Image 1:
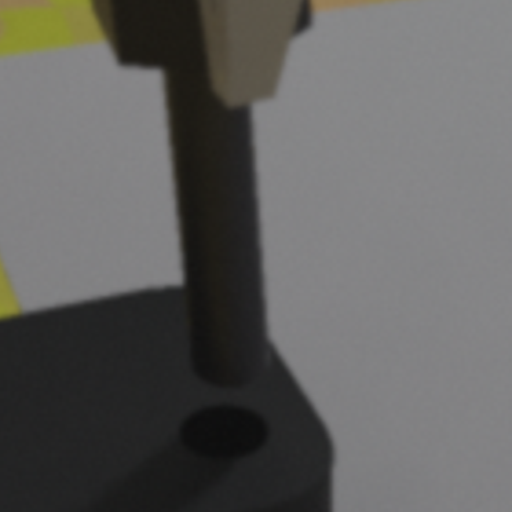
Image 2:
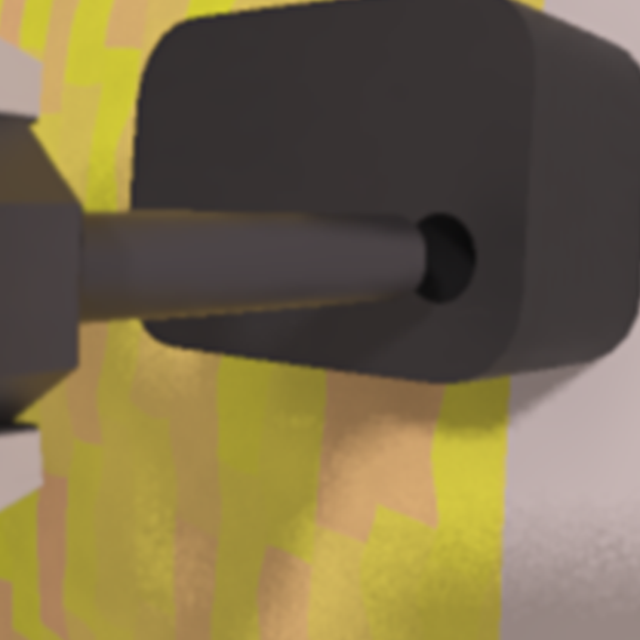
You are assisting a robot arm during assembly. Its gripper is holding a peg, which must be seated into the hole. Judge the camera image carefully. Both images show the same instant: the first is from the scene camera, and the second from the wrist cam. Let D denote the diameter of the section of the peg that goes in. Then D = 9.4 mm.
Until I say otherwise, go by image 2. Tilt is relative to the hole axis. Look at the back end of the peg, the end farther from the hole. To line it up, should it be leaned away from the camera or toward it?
Toward it
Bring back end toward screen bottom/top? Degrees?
Toward screen top, 2°
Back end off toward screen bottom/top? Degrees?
Toward screen bottom, 2°
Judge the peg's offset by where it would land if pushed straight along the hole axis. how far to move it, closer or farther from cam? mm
farther, 1.1 mm
